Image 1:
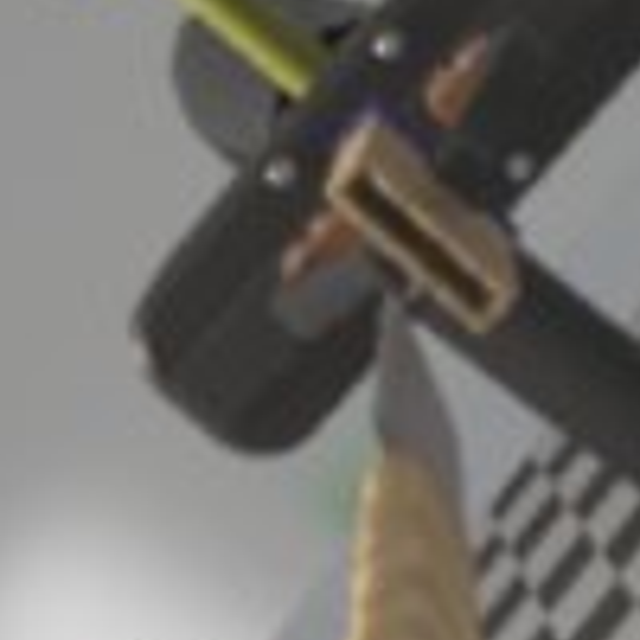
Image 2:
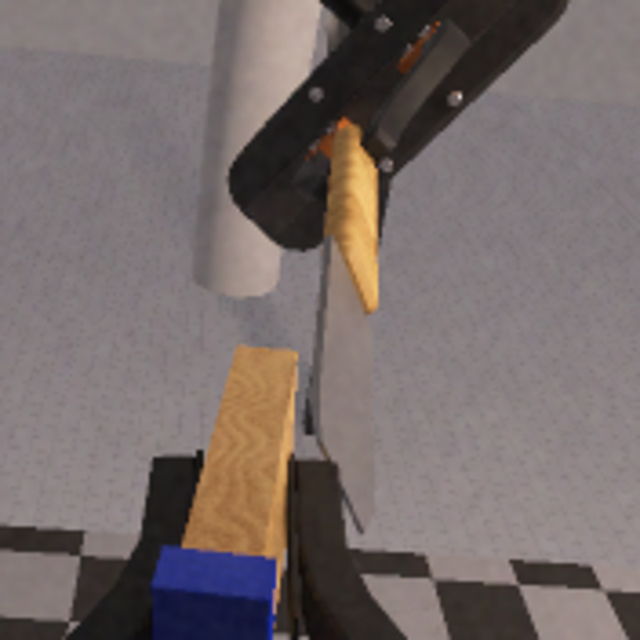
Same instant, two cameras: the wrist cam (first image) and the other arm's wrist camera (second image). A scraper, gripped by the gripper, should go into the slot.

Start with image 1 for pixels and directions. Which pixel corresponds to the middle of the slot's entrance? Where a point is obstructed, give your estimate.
x=422, y=245

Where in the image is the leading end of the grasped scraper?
x=423, y=358

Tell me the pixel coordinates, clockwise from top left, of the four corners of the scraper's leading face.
x=395, y=302, x=400, y=300, x=450, y=412, x=445, y=415

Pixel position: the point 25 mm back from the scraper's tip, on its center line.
x=422, y=404

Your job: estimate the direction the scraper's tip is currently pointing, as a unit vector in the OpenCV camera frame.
[0.02, -0.41, 0.91]

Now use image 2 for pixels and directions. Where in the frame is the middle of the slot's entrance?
x=263, y=442

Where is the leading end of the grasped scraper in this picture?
x=341, y=488

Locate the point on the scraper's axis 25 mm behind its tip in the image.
x=344, y=401

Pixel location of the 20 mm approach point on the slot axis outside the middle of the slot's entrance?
x=277, y=371

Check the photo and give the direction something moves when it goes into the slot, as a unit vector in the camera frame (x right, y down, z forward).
[-0.15, 0.53, -0.83]

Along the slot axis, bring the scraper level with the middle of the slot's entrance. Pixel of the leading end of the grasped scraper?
x=339, y=509

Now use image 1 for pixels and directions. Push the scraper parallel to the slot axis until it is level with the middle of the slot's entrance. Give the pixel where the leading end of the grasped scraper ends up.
x=423, y=349

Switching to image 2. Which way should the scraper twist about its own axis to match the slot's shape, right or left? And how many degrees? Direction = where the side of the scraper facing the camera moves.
25° right

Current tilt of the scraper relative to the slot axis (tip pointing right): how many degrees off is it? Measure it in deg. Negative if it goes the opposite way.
1

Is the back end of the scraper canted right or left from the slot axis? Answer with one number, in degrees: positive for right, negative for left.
-1

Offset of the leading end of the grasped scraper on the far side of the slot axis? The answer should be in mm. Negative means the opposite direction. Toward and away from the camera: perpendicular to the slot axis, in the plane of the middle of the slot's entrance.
10.5

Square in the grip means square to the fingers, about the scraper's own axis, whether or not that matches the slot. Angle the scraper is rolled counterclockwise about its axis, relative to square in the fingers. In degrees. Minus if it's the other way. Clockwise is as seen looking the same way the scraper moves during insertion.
25

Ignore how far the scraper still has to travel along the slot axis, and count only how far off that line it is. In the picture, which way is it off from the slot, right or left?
right

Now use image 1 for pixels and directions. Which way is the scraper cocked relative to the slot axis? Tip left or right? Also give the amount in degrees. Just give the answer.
1° left
